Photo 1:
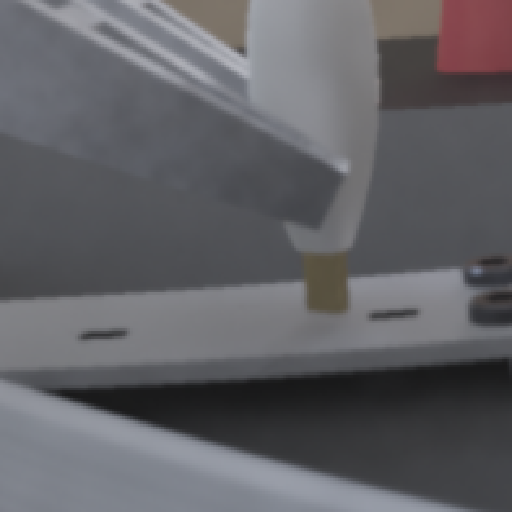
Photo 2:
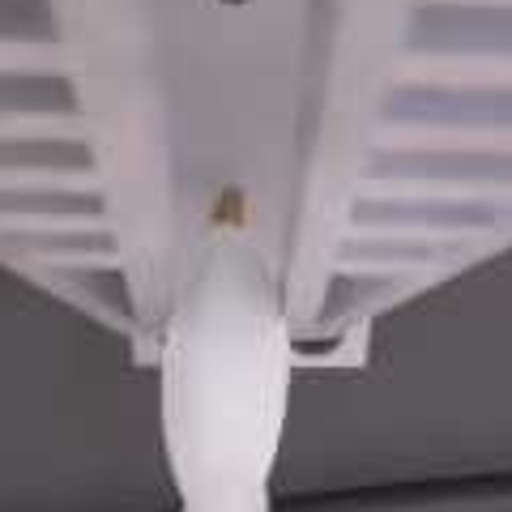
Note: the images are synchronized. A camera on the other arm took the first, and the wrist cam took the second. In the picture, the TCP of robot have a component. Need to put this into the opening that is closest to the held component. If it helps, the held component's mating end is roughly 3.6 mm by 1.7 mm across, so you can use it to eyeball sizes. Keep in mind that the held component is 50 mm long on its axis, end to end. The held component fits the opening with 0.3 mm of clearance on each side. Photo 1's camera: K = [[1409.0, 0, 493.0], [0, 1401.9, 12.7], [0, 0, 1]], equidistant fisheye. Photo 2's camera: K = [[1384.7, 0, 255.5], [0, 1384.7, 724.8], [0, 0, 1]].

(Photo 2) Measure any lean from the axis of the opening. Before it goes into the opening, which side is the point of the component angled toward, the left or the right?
It's angled toward the right.

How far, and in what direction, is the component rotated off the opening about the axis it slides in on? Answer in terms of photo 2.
27 degrees clockwise

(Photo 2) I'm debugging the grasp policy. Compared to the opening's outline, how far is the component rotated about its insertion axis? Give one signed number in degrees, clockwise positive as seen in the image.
27°

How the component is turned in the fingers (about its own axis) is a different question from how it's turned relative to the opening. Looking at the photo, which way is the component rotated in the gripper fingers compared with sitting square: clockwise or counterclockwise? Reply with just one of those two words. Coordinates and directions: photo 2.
clockwise

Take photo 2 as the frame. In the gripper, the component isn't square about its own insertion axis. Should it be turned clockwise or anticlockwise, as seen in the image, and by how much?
anticlockwise, 27°

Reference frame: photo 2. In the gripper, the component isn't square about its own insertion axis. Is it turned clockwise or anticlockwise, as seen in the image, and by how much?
clockwise, 27°

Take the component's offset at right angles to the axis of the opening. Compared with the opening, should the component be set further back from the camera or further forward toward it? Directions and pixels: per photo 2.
Further back

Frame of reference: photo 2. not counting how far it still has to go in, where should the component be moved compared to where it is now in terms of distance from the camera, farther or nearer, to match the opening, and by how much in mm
farther, 5.5 mm

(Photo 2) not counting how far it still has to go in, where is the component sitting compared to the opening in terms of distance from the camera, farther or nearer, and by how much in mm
nearer, 5.5 mm

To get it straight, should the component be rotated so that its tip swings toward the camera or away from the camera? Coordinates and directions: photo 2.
Away from the camera

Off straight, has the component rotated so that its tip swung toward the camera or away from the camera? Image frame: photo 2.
Toward the camera

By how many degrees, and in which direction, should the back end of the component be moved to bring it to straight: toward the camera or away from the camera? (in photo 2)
2°, toward the camera
